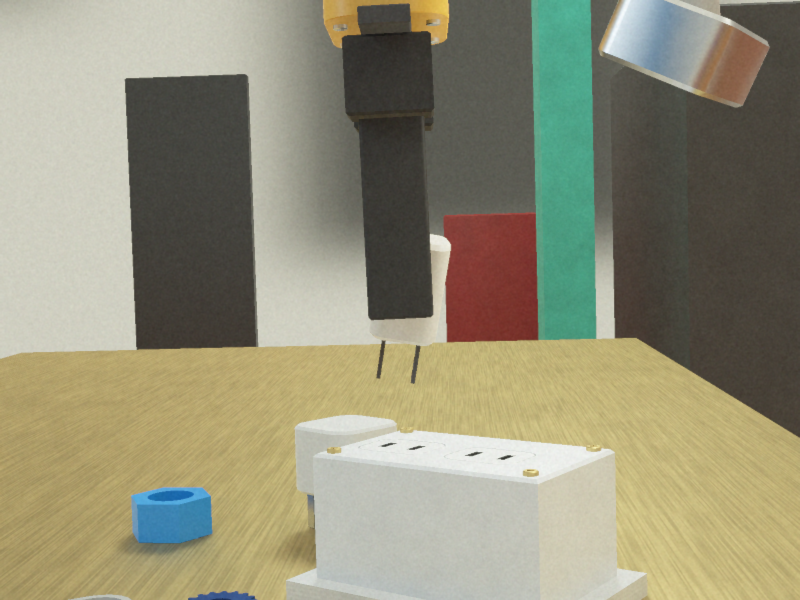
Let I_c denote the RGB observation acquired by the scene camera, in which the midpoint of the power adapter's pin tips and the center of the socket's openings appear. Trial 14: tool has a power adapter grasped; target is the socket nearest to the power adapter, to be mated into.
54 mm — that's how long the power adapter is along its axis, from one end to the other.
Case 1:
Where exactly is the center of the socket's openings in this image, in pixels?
(401, 446)
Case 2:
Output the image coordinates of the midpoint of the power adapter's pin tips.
(395, 378)
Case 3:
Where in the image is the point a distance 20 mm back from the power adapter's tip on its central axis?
(403, 327)
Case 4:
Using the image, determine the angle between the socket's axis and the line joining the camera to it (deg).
79 degrees
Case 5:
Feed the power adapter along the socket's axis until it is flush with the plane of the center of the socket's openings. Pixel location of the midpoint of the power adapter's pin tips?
(397, 444)
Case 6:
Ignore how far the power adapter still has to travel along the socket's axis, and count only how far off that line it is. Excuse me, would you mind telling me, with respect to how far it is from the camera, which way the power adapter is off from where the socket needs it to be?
Too far from the camera
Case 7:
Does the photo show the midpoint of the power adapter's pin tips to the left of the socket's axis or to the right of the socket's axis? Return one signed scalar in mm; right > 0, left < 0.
-1.6
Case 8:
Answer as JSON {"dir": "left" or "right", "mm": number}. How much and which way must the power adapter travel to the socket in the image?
{"dir": "right", "mm": 1.6}
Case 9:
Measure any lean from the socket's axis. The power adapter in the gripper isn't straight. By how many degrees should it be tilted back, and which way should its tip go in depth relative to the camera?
16°, tip toward the camera
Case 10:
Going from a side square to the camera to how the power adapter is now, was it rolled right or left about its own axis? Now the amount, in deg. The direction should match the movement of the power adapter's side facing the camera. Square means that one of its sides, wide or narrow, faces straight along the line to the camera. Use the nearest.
right, 1 degree
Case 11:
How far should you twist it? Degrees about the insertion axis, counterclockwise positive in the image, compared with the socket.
-34
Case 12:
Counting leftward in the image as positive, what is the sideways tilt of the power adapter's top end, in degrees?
-10°
